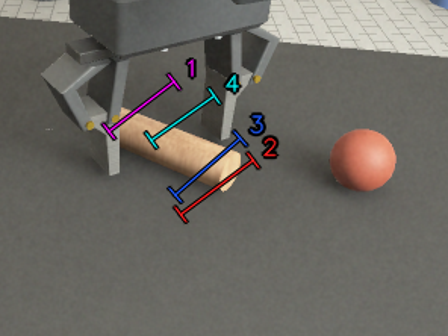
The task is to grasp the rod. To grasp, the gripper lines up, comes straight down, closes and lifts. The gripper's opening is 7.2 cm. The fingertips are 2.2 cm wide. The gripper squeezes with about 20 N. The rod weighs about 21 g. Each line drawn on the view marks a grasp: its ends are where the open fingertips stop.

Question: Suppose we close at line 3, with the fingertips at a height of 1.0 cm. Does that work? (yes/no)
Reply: yes
